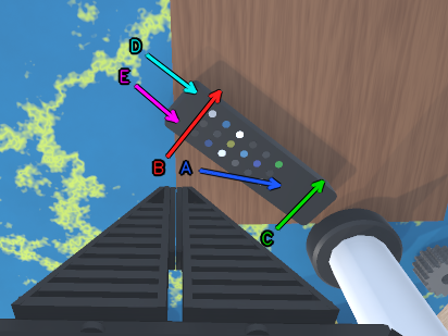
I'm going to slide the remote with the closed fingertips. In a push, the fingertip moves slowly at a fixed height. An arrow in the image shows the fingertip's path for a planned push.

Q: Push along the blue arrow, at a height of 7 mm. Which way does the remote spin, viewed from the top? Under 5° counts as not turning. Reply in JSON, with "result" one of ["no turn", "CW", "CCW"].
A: {"result": "CCW"}
